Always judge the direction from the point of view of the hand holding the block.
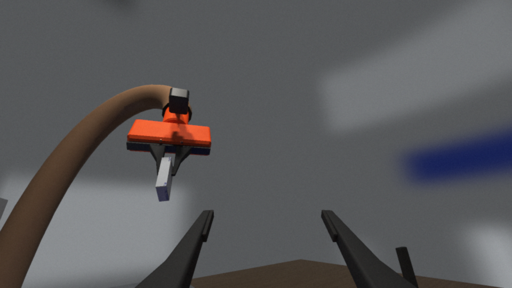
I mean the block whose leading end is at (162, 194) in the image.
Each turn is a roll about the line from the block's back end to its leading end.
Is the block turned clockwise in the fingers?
Yes
